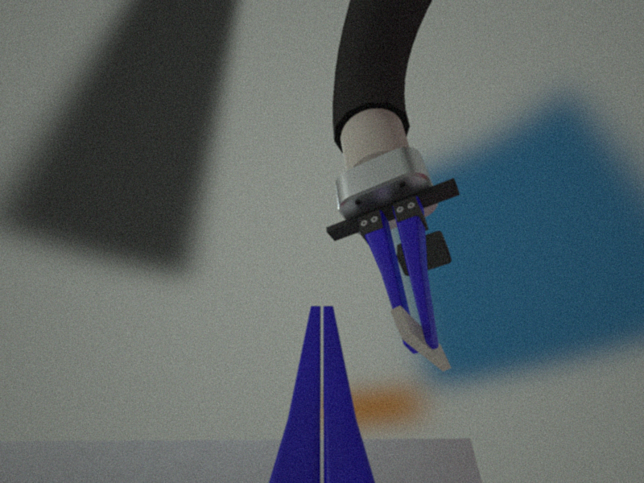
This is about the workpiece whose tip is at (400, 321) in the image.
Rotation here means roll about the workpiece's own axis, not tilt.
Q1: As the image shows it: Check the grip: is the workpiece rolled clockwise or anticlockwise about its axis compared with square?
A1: Anticlockwise

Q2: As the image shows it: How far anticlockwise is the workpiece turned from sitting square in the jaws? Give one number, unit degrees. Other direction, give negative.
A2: +10

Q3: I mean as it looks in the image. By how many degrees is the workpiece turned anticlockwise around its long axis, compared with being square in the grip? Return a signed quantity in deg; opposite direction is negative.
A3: +10
